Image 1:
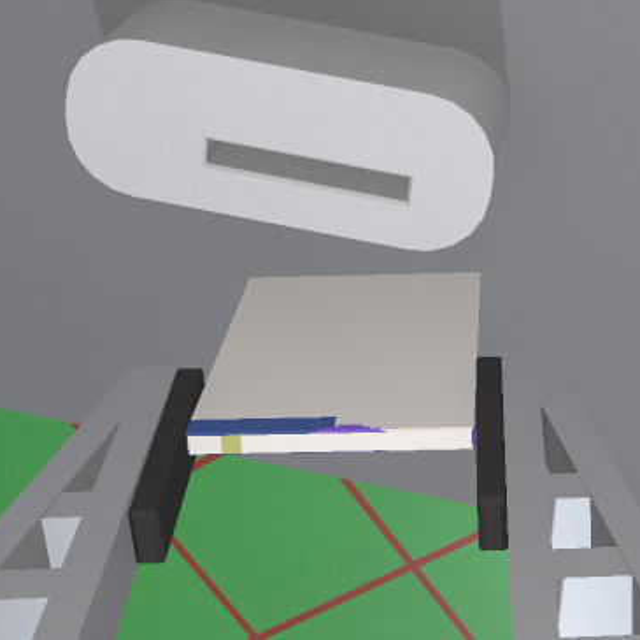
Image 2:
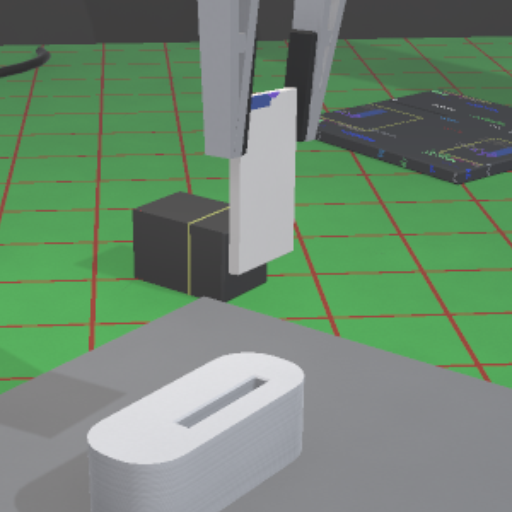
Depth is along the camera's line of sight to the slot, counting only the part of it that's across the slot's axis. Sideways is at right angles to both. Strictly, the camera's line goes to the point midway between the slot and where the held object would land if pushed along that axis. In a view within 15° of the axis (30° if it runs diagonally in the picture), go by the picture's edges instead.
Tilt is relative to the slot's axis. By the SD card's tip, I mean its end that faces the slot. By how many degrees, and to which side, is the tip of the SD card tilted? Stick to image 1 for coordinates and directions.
4° to the left
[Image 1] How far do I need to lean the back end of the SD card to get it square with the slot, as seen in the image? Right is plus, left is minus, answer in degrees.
-4°
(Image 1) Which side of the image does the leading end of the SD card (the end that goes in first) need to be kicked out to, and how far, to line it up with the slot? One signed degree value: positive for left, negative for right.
-4°
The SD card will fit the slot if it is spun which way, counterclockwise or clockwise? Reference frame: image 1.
clockwise
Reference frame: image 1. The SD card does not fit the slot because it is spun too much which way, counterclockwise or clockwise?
counterclockwise
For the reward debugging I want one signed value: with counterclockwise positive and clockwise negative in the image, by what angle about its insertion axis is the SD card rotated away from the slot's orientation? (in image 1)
10°
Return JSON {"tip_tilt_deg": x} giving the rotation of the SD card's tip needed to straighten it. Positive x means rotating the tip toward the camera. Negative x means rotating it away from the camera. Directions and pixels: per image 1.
{"tip_tilt_deg": 7}
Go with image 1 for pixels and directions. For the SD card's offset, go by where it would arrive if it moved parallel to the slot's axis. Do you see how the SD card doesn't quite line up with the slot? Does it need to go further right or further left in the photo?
It needs to go further left.
